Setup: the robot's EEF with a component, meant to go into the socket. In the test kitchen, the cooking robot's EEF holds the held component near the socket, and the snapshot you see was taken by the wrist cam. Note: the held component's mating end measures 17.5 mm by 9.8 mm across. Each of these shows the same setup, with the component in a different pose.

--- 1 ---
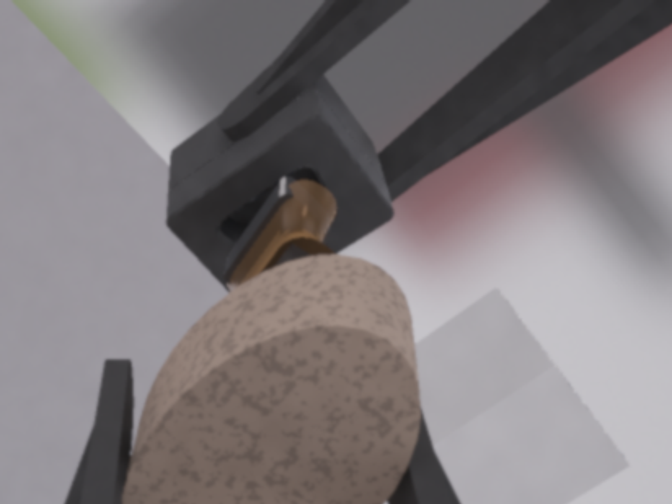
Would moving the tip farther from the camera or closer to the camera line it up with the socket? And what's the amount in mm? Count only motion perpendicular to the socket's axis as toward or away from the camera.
0.0 mm
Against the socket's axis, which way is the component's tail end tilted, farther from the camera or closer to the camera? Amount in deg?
Closer, 8.0°
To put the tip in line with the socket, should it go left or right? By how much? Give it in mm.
Left, 0.1 mm
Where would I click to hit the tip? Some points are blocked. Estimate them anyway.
(281, 222)

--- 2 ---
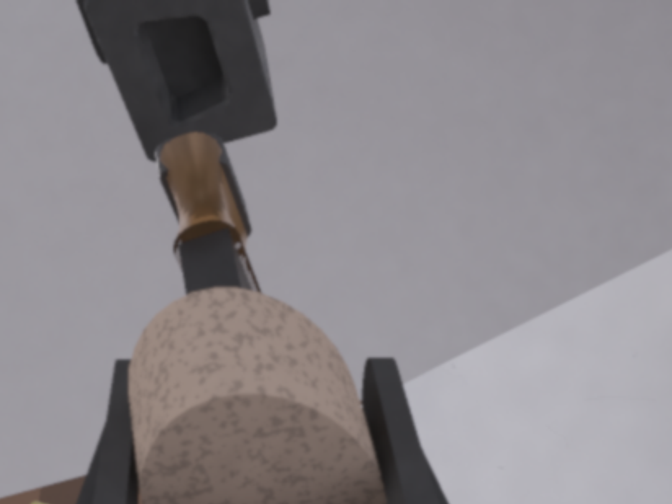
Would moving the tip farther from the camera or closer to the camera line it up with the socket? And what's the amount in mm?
Closer, 8.3 mm
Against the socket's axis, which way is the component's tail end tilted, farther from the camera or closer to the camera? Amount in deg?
Closer, 1.2°
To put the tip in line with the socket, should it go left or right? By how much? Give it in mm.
Left, 1.2 mm
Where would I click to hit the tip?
(200, 165)

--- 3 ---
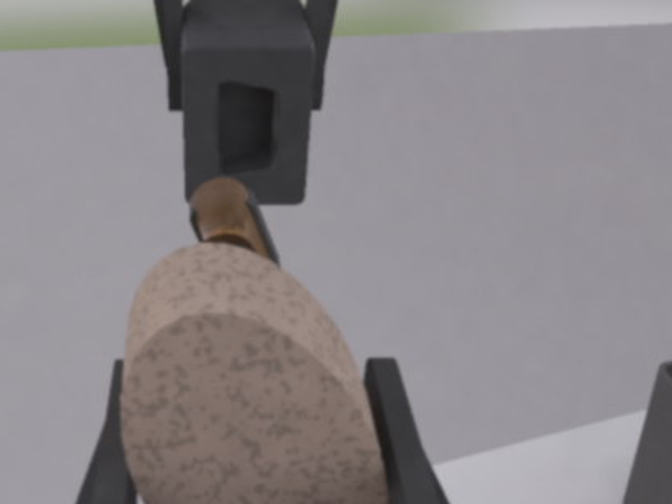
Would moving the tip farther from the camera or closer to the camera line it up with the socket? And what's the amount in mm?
Closer, 3.2 mm
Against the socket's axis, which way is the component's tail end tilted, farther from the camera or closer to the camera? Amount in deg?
Closer, 7.5°
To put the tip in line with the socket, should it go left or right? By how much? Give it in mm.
Right, 2.7 mm
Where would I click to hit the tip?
(236, 224)

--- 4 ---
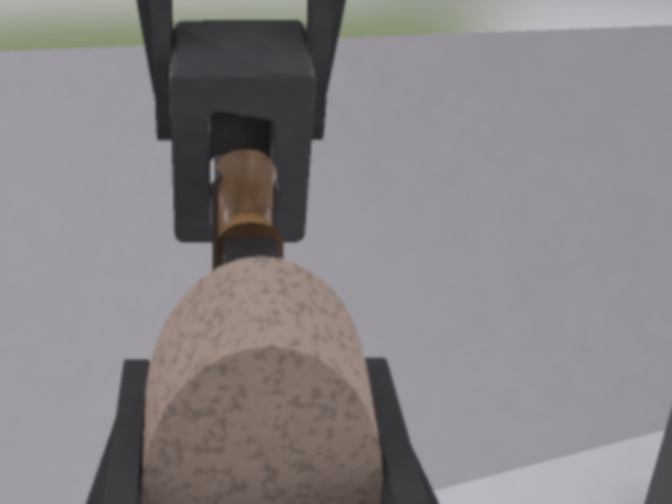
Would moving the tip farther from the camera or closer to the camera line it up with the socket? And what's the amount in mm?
Farther, 0.2 mm
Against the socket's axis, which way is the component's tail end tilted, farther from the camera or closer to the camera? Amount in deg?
0.0°
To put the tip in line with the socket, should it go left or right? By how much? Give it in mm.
0.0 mm
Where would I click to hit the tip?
(242, 192)
